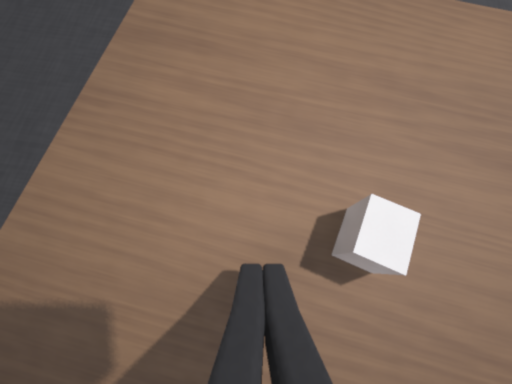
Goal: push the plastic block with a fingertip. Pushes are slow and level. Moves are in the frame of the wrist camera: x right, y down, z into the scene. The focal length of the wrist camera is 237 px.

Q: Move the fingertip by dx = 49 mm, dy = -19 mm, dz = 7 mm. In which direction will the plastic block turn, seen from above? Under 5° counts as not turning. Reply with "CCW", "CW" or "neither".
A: CCW
